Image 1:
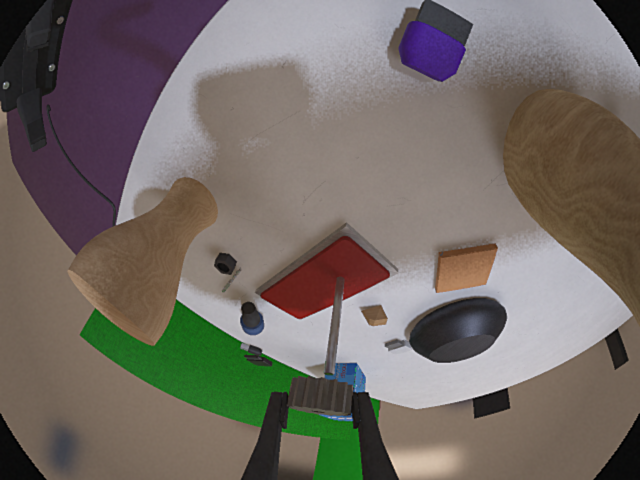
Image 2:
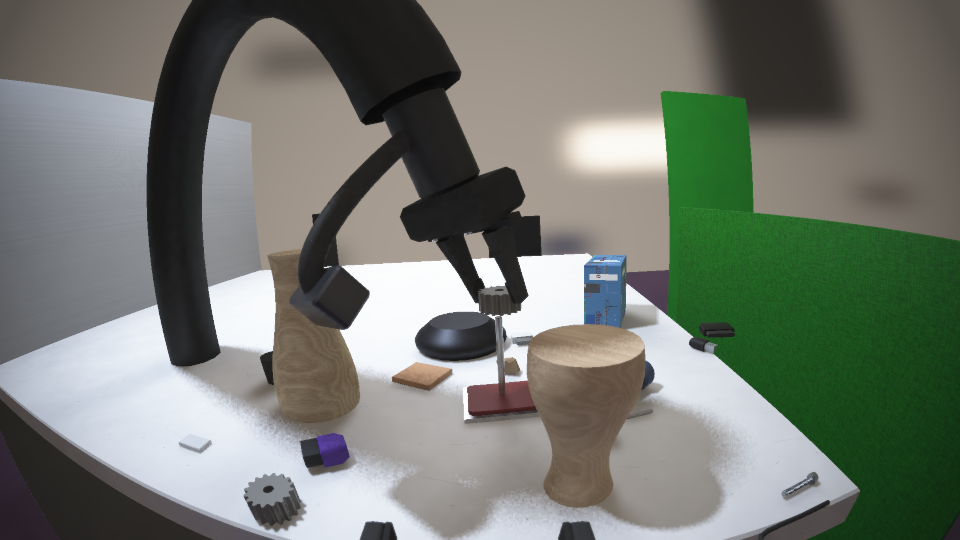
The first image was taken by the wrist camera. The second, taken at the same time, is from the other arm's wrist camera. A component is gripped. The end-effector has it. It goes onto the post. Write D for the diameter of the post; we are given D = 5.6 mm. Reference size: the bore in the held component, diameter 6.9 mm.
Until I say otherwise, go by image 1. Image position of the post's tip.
(328, 374)

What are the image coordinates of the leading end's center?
(322, 384)

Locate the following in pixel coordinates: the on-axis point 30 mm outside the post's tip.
(320, 428)

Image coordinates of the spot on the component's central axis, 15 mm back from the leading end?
(318, 411)

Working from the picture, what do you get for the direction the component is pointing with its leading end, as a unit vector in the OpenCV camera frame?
[0.14, -0.65, 0.75]

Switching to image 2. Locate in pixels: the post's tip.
(498, 316)

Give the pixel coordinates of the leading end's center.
(500, 309)

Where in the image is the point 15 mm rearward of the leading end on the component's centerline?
(499, 290)

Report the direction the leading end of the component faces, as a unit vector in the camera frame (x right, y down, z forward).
[0.06, 0.98, 0.16]

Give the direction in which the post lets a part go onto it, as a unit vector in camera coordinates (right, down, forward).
[0.06, 0.98, 0.16]

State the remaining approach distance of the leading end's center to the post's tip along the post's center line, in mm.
6.0 mm

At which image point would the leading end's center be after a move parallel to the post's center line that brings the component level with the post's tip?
(500, 317)

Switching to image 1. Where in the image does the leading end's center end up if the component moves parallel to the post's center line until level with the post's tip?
(324, 373)

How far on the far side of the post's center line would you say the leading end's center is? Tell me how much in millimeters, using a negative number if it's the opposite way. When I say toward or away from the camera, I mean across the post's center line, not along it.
0.1
